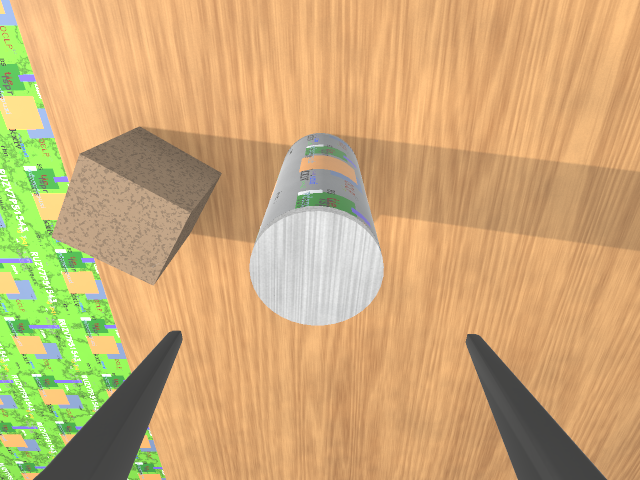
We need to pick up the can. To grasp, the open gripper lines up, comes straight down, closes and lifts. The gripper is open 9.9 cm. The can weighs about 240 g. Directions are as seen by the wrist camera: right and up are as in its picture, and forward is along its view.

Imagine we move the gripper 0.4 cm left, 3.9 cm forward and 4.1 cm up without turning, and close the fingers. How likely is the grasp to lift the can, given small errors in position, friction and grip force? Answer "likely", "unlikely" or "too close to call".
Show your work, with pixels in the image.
Open fingertips: (204, 222) and (423, 224)
Their height above the table: 10.6 cm
Way in: clear.
The fingers overlap it by 2.8 cm from their tips.
Width at the pads: 5.1 cm
Once gripped, the pads press on it about 10° from head-on.
Weight: about 240 g
Center of mass: (319, 207), 0.9 cm horizontally from the middle of where it's gripped
The pads can hold that.
Answer: likely
